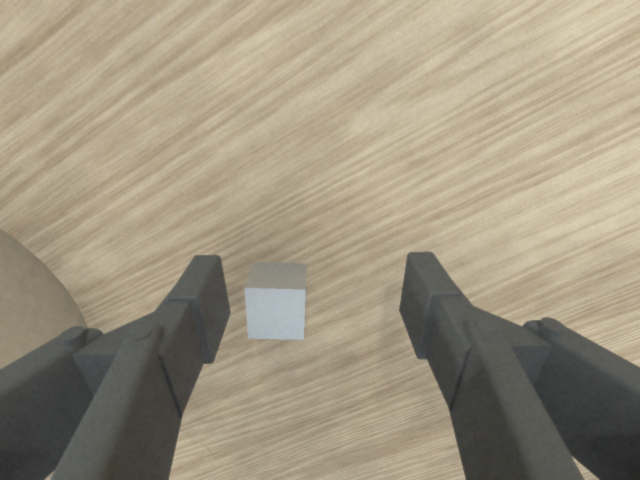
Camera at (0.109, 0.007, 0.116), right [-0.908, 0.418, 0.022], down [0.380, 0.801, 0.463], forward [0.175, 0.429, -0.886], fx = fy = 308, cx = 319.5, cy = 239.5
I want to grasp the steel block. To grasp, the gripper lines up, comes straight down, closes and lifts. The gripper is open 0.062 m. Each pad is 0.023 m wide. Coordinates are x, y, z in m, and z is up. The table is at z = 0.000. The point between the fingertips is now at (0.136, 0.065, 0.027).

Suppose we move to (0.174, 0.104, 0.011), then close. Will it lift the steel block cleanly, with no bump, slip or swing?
No.

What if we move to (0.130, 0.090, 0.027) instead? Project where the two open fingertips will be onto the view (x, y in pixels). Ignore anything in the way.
(275, 327) and (437, 324)

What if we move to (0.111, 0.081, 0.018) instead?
(311, 280) and (470, 277)
